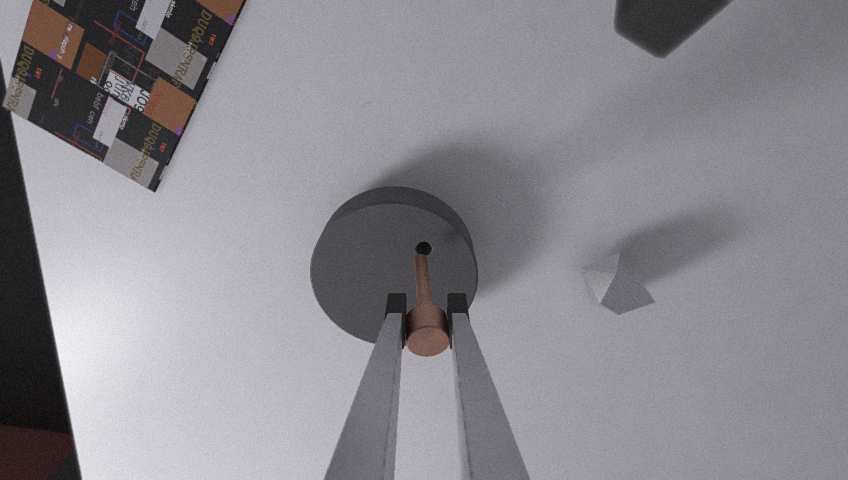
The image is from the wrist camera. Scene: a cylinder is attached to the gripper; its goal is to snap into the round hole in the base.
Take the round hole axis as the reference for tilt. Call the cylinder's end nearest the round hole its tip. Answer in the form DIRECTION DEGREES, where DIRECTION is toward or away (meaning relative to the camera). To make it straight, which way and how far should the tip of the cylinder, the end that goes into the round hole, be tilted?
away 9
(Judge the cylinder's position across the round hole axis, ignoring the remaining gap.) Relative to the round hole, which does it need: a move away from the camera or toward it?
toward
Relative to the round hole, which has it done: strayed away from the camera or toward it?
away
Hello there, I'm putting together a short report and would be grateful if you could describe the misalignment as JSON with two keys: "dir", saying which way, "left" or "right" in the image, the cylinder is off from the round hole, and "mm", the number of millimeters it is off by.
{"dir": "left", "mm": 1.5}
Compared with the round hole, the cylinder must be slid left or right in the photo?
Right
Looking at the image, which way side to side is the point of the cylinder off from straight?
Left
